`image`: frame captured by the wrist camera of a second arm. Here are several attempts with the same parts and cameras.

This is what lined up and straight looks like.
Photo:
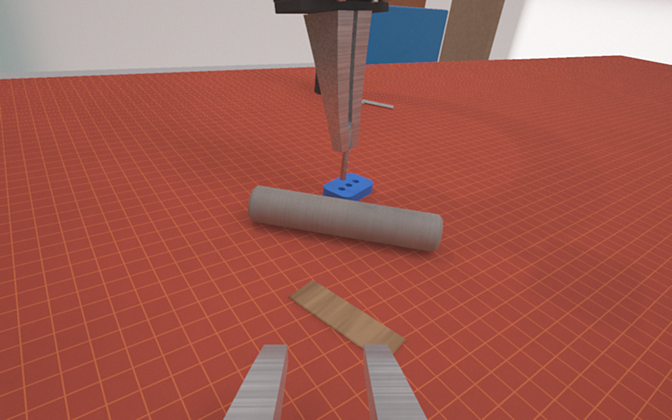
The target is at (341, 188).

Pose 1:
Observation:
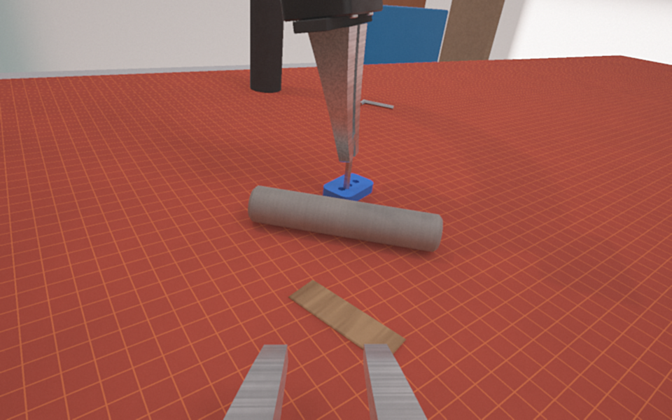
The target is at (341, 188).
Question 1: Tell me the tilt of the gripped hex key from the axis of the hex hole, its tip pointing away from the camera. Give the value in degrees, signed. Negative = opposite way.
-1
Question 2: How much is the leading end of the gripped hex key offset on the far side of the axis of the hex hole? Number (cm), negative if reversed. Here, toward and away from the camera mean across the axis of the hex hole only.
0.21
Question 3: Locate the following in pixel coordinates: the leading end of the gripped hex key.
(346, 187)
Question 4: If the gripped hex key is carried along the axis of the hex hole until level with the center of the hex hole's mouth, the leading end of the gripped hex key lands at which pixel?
(346, 188)

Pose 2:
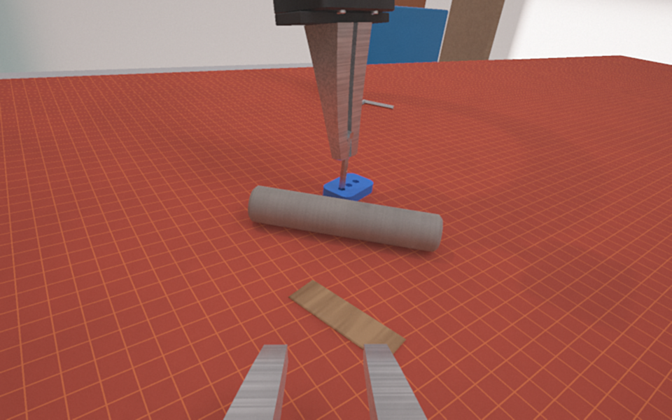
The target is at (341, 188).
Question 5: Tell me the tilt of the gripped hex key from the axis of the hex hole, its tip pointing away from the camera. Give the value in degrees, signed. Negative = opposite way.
0
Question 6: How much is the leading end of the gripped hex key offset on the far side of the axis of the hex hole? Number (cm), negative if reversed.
0.02
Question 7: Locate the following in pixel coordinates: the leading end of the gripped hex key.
(341, 186)
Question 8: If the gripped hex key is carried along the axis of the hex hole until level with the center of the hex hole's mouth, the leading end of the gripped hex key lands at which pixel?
(341, 188)

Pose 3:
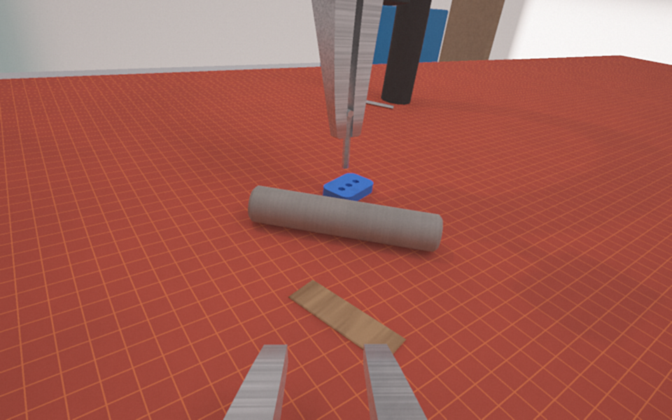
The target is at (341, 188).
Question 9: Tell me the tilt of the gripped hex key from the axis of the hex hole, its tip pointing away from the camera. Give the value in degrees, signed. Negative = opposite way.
1
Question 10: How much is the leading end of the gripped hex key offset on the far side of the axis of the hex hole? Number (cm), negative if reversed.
0.43
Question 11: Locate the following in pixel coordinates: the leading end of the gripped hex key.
(345, 167)
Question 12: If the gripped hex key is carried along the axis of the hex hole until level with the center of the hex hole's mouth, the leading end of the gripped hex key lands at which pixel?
(342, 186)

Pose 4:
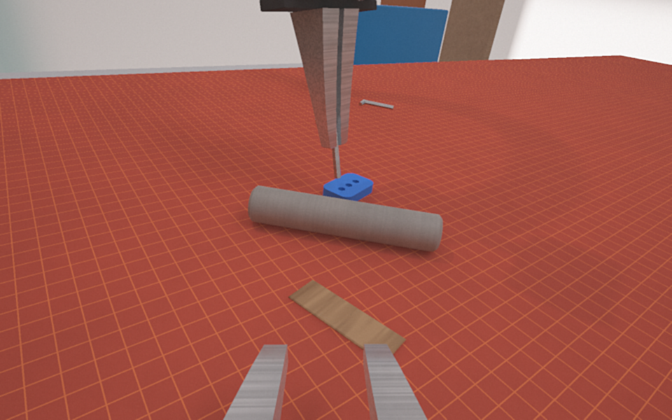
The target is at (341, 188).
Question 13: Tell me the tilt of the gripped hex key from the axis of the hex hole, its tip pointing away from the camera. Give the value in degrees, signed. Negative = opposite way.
-10
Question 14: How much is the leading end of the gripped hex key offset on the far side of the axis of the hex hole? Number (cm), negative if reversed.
-0.09
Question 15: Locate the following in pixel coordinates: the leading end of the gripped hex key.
(337, 177)
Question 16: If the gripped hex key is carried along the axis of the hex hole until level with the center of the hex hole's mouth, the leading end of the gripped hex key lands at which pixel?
(336, 188)

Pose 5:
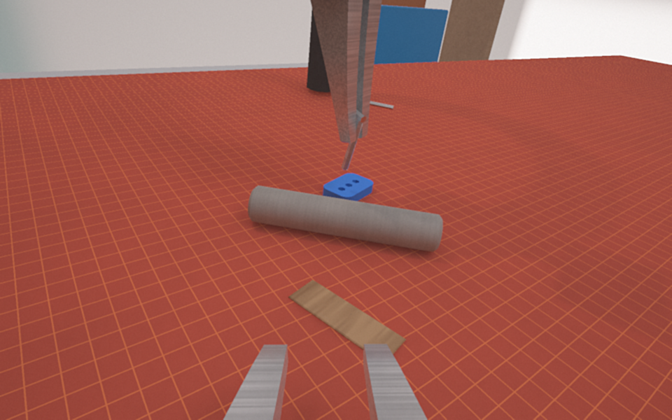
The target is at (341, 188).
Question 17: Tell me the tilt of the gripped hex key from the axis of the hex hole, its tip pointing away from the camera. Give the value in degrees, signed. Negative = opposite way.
7
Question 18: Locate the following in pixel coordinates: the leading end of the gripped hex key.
(344, 168)
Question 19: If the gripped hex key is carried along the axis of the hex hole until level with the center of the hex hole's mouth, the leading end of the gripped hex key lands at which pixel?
(342, 188)

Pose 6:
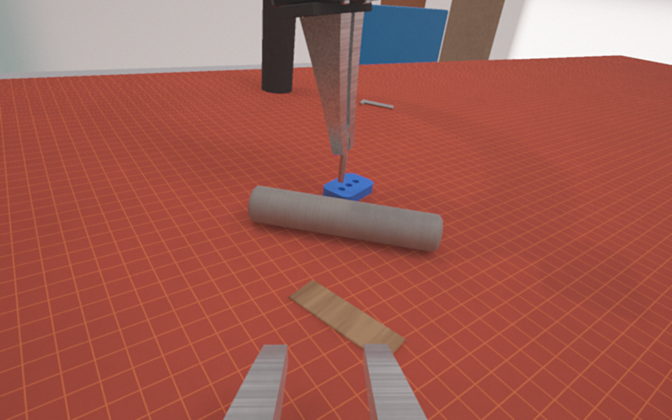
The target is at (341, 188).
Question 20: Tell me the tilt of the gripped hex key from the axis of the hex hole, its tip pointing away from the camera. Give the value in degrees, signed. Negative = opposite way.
0
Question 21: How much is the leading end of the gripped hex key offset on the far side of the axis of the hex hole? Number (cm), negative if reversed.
-0.21
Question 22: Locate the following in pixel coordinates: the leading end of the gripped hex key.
(340, 181)
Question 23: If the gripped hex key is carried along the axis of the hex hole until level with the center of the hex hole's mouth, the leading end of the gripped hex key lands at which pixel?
(339, 190)

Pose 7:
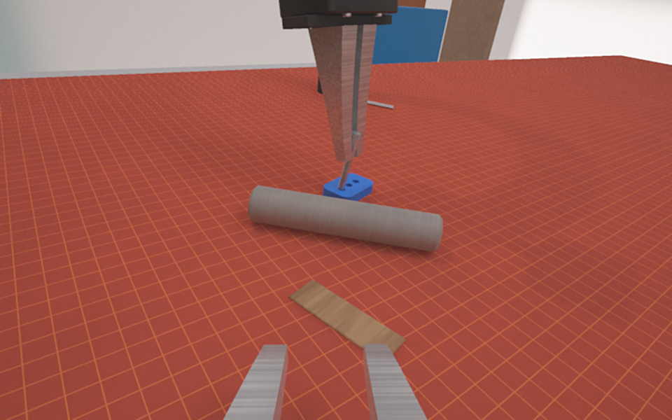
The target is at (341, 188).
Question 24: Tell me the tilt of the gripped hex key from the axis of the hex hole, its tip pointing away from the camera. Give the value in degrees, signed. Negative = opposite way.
-8
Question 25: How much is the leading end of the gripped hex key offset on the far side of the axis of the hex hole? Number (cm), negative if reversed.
-0.12
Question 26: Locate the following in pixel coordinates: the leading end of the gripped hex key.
(340, 188)
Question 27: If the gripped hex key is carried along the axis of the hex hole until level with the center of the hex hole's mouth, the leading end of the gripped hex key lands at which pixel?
(340, 189)
